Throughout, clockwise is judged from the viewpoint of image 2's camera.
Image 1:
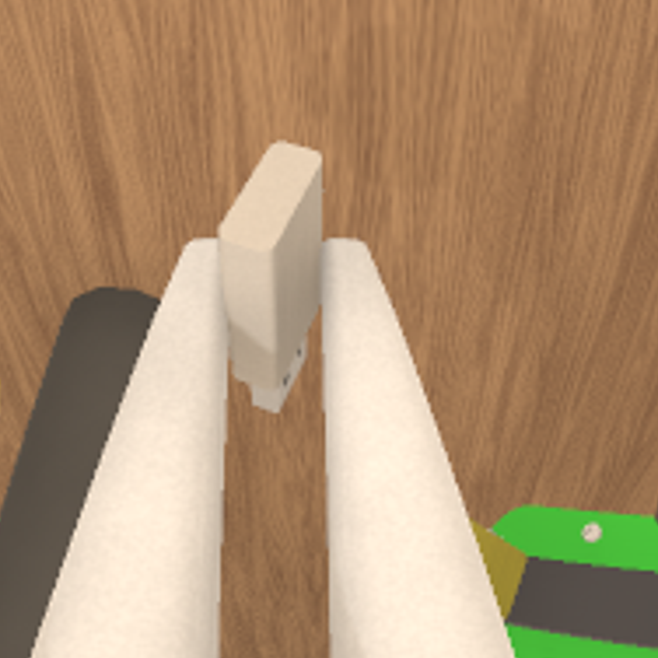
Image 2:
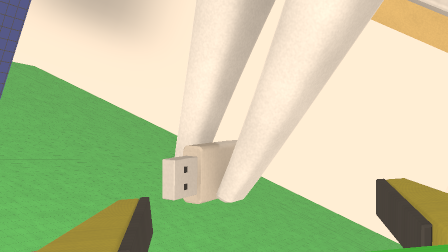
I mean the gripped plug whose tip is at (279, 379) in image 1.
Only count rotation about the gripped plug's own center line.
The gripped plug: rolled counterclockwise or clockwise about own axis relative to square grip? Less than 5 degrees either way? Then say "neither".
counterclockwise
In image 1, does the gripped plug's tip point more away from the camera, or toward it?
away
